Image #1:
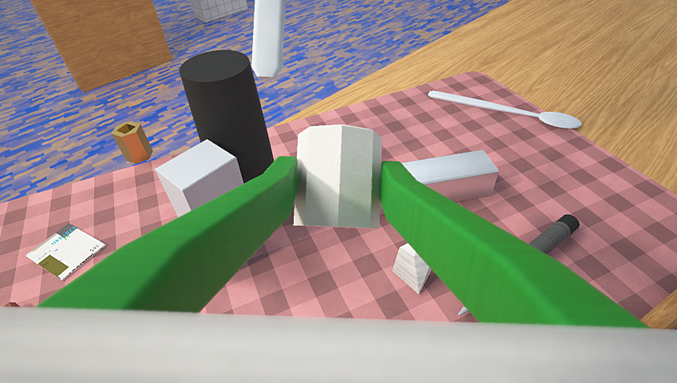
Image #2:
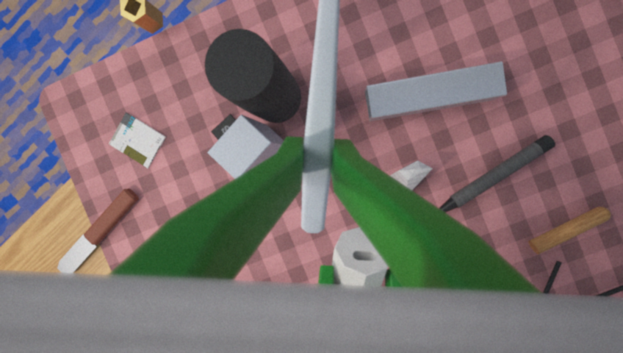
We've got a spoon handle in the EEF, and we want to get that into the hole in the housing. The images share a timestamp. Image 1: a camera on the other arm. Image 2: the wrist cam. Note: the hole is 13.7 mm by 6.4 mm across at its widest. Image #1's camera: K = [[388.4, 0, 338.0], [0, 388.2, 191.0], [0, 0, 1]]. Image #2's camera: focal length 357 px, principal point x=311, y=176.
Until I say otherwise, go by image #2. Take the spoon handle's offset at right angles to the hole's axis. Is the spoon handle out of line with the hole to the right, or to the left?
left

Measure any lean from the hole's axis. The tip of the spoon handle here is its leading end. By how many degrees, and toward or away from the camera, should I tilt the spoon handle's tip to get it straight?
4 degrees, toward the camera.

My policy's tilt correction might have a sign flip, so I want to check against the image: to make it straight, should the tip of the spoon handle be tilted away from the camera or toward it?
The tip should be tilted toward the camera.

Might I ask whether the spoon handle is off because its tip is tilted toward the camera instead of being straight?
No
